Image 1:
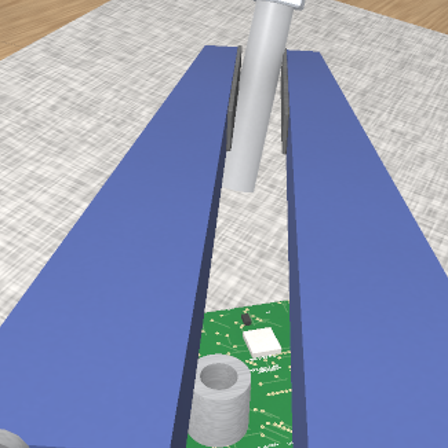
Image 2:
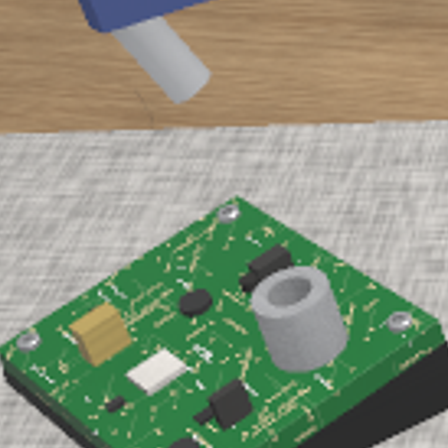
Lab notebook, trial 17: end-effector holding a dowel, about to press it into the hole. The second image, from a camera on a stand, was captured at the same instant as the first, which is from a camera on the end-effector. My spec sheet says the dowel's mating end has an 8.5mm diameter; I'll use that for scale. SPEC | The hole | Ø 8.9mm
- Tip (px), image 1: [235, 187]
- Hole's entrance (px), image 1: [218, 376]
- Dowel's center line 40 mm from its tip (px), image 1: [273, 10]
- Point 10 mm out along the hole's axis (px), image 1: [220, 341]
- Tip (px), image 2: [192, 87]
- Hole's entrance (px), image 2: [289, 291]
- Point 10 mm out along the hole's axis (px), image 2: [274, 250]
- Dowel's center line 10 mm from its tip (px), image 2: [156, 47]
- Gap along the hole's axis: 4.83 cm
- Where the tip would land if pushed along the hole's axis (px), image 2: [270, 294]
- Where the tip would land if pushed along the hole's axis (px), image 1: [226, 366]

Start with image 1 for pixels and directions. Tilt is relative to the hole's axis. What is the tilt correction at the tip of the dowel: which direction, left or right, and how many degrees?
Right, 10°

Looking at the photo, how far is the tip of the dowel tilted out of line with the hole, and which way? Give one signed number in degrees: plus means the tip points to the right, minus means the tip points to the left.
-10°

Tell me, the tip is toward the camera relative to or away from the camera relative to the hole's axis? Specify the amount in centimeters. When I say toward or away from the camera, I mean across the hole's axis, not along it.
Away, 0.34 cm

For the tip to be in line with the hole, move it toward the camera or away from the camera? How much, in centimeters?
Toward, 0.34 cm

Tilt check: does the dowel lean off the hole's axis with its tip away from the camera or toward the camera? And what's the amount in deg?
Toward, 19°

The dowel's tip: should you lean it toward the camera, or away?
away

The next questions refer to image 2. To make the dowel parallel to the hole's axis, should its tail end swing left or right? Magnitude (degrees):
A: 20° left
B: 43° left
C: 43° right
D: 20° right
D
